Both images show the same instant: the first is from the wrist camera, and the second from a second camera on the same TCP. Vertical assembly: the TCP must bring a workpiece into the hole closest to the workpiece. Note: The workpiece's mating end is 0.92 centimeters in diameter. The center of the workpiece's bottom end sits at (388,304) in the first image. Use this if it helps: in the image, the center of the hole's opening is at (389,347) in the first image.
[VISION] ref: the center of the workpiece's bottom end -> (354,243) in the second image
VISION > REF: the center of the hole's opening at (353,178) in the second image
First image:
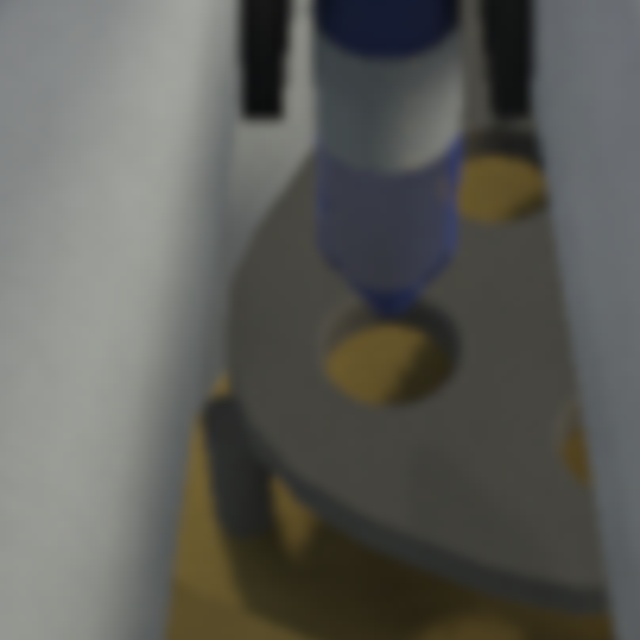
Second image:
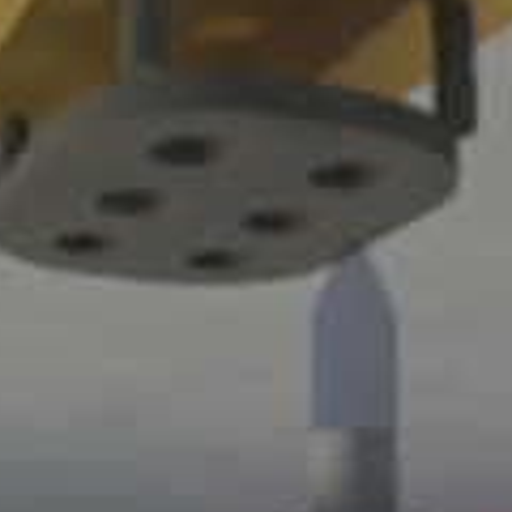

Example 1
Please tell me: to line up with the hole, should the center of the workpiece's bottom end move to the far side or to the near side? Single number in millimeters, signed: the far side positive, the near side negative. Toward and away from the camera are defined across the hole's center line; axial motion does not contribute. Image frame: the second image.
1.7

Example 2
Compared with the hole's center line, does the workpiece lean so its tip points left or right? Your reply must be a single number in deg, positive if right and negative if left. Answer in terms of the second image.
0

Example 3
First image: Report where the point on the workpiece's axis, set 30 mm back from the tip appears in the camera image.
(386,30)

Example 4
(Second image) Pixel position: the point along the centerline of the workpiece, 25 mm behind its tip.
(354,466)

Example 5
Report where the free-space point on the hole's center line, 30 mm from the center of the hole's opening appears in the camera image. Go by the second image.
(354,439)

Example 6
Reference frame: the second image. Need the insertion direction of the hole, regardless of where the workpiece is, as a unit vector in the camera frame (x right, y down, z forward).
[0.00, -0.99, 0.17]

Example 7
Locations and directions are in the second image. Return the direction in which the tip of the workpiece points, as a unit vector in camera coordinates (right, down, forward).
[0.00, -0.99, 0.17]

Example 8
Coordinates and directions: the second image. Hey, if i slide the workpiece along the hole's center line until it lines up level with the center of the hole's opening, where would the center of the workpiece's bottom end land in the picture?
(353,173)

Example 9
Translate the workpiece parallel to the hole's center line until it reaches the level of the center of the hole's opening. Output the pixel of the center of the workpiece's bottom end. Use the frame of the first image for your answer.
(389,366)

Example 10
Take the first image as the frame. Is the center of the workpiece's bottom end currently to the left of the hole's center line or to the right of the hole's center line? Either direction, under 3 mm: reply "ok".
ok
